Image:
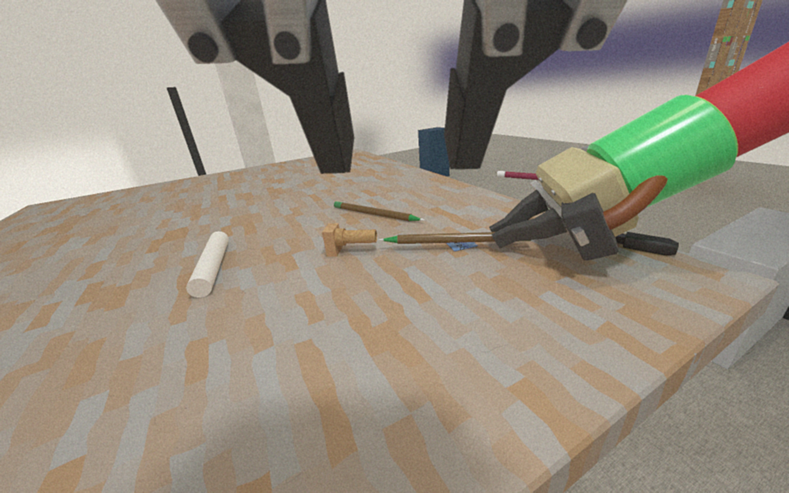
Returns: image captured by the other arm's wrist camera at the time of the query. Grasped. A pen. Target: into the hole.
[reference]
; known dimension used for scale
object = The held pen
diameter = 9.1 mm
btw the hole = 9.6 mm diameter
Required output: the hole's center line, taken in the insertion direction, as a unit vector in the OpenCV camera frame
[-0.99, 0.03, 0.13]
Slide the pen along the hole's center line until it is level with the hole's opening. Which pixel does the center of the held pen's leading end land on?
(376, 240)
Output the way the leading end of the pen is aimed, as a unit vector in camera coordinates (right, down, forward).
[-0.99, 0.03, 0.13]
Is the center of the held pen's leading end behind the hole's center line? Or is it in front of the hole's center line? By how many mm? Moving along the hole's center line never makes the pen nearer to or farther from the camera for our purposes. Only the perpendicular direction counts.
Hard to tell from this view: somewhere between 7.0 mm in front and 13.0 mm behind. A closer look or another angle would help.
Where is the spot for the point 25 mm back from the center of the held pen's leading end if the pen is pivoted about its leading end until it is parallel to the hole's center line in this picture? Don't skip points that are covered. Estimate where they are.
(404, 239)
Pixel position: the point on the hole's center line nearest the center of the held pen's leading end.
(378, 236)
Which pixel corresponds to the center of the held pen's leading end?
(378, 239)
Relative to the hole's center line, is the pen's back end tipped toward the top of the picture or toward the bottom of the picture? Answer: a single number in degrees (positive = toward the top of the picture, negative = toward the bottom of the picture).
0
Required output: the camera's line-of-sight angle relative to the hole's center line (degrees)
78
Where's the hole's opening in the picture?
(376, 236)
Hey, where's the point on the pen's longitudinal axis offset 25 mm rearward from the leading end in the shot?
(404, 239)
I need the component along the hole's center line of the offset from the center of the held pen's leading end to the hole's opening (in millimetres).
2.0
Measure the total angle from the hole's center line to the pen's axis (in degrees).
0
